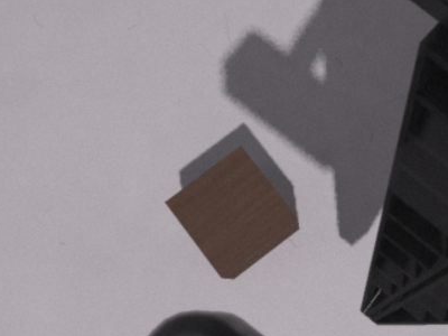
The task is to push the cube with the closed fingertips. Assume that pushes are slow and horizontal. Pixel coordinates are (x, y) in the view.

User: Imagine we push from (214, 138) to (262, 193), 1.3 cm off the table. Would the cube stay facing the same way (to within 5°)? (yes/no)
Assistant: no
